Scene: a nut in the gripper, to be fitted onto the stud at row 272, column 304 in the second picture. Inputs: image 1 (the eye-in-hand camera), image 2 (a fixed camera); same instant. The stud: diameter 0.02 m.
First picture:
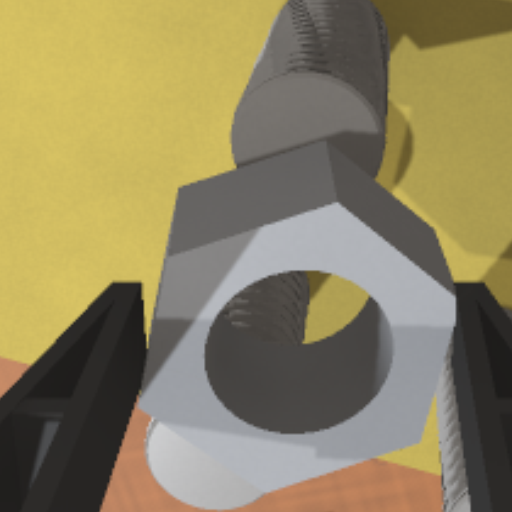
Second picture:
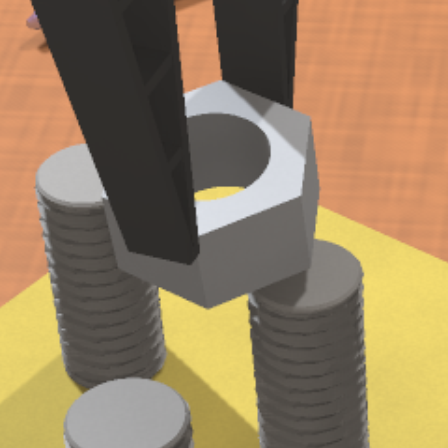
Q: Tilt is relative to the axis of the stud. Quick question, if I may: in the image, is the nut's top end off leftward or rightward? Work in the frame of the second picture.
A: It is off 3° leftward.

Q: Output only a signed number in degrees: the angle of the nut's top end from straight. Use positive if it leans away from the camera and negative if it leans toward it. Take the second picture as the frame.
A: -8

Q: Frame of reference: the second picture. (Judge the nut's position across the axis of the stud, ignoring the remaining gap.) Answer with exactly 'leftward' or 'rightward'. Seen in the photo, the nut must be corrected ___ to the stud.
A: rightward

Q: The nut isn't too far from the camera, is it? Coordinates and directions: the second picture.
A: Yes, it is.

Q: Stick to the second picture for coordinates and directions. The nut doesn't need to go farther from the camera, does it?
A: No, it doesn't.
